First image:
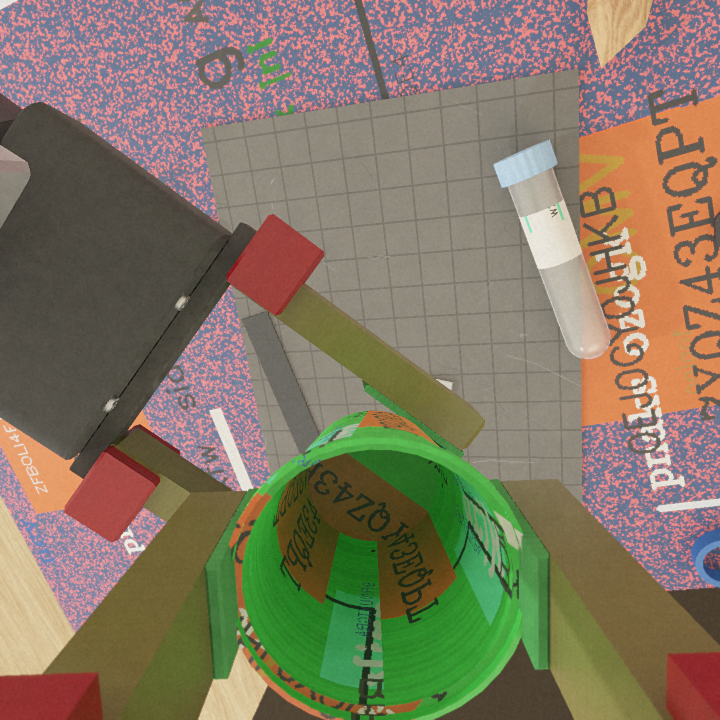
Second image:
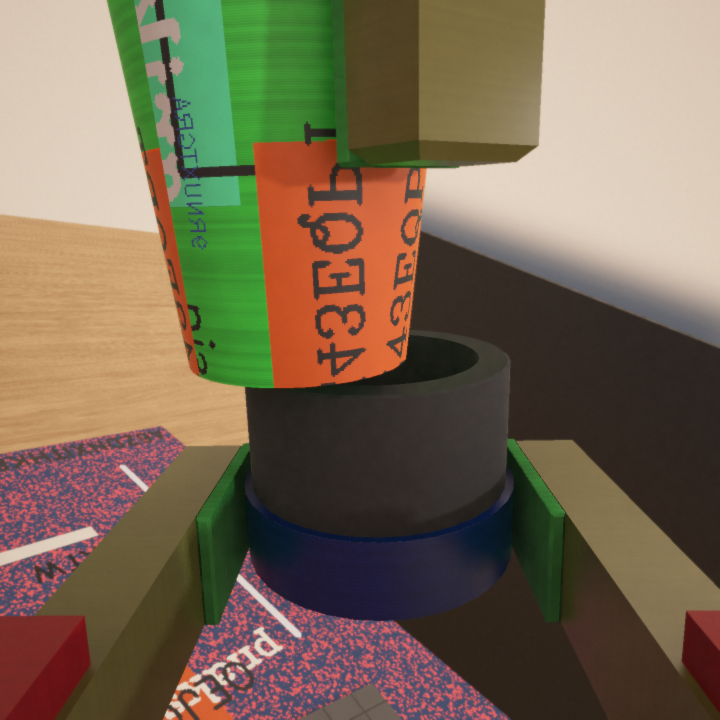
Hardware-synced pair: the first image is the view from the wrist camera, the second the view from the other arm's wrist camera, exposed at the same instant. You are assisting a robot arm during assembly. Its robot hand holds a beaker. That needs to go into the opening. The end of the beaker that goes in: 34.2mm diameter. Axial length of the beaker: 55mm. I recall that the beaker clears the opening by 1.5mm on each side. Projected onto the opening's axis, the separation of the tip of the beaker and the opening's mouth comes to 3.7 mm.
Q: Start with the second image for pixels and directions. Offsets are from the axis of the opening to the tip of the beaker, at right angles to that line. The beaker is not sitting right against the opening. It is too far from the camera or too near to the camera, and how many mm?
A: Too near to the camera, by 13.2 mm.

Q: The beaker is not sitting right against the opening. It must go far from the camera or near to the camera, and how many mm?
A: Far from the camera, by 13.2 mm.
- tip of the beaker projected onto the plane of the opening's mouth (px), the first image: [372, 473]
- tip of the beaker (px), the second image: [299, 356]
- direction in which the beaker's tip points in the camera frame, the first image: [0.01, -0.13, 0.99]
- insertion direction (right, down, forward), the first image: [0.01, -0.13, 0.99]
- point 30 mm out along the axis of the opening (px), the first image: [393, 601]
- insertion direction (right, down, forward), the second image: [0.03, 0.97, 0.26]
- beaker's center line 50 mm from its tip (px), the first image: [376, 572]
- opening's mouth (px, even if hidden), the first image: [387, 540]
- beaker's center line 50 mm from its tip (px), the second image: [281, 9]
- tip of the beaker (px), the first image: [372, 477]
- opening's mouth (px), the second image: [375, 355]
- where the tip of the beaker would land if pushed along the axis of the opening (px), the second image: [300, 378]

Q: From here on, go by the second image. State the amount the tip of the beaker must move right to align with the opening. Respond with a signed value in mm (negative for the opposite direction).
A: 13.0

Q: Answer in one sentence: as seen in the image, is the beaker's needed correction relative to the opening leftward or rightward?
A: Its needed correction is rightward.
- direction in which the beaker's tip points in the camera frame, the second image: [0.03, 0.97, 0.26]
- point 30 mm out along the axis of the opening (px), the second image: [372, 185]
